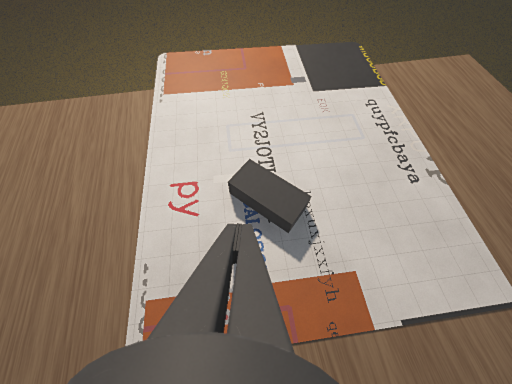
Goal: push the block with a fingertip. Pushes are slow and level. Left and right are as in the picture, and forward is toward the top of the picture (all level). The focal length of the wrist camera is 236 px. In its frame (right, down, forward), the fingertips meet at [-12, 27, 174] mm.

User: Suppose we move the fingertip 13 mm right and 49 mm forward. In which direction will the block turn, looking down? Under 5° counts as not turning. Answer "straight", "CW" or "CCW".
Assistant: CW

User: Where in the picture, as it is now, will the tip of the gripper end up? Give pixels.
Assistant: [256, 173]

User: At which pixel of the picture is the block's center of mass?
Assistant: [268, 194]
